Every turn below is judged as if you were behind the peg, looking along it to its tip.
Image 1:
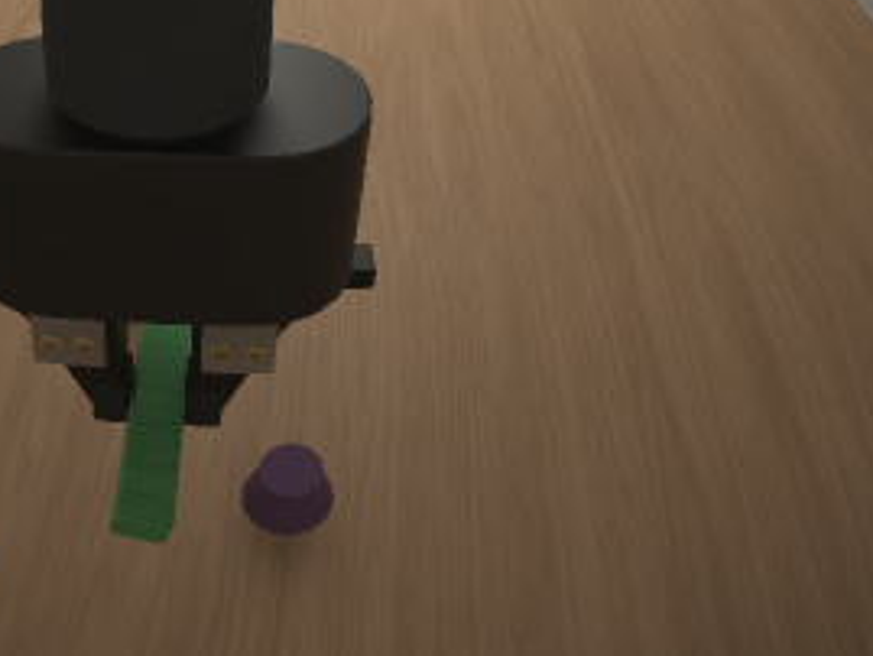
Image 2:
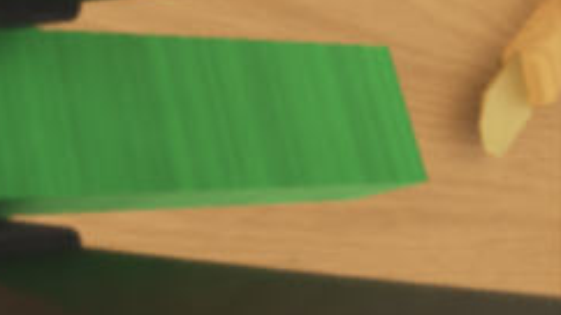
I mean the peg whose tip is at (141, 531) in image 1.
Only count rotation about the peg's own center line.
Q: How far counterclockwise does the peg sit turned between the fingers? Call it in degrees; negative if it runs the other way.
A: 17
